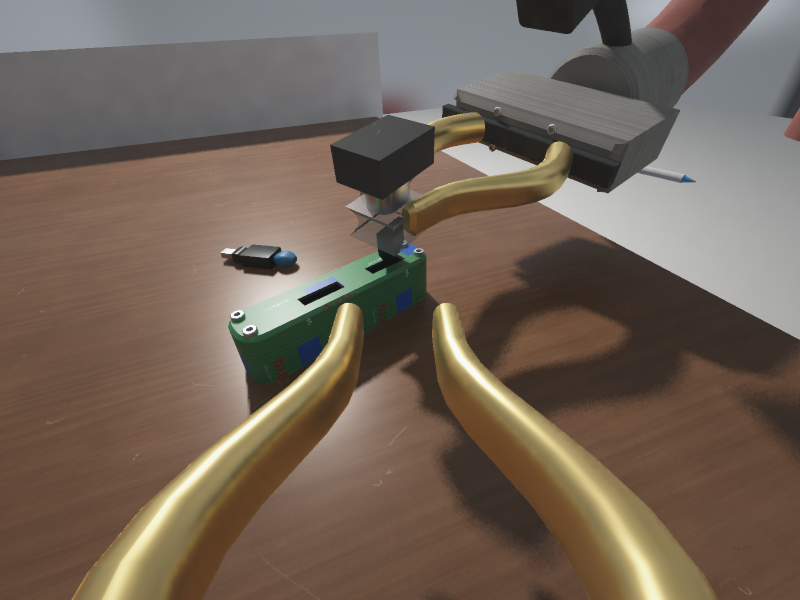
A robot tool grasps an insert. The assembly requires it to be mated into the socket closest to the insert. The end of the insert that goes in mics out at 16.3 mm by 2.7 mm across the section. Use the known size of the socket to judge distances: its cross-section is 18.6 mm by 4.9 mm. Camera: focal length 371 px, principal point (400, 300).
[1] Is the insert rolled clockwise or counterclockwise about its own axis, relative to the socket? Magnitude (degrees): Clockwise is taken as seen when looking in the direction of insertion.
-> Counterclockwise, 12°

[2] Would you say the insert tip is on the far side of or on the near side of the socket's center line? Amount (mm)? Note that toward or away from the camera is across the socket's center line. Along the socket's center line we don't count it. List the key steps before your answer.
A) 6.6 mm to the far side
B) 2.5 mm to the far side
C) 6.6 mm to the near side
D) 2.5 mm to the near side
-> Leading end at (392, 257), socket at (385, 263)
Gap along the axis ≈ 1.8 mm
Pushed straight in, it lands at (392, 260)
Its miss has a component of 2.6 px to the far side
Scale that way ≈ 1.03 px/mm
Offset = 2.6 / 1.03 = 2.5 mm
Answer: B

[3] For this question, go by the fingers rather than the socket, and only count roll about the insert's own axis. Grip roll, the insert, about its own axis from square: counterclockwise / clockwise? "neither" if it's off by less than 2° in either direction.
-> Counterclockwise

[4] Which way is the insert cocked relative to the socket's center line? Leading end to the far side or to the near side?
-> Far side
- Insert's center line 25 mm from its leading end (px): (389, 213)
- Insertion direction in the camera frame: [0.04, 0.81, 0.59]
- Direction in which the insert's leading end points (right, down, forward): [0.04, 0.69, 0.72]
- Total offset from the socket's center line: 4.4 mm
